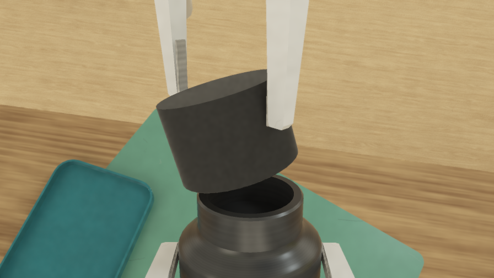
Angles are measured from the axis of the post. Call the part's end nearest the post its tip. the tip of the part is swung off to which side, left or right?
right
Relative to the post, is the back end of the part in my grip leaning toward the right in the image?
No
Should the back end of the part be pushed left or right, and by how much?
Right, 16°
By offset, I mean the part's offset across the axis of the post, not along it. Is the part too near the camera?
No
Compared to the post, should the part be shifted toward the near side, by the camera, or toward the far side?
Toward the near side, 1.7 mm.
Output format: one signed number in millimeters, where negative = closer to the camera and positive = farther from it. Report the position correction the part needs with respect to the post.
-1.7
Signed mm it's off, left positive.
3.9 mm
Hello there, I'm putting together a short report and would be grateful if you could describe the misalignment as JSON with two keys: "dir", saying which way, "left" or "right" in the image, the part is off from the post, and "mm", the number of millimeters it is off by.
{"dir": "left", "mm": 3.9}
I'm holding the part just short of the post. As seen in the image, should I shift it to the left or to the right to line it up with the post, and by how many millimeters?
To the right, 3.9 mm
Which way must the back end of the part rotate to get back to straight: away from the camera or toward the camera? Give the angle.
Toward the camera, 3°
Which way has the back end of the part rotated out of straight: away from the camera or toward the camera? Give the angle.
Away from the camera, 3°
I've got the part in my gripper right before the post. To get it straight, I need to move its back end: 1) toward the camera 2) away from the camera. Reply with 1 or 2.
1
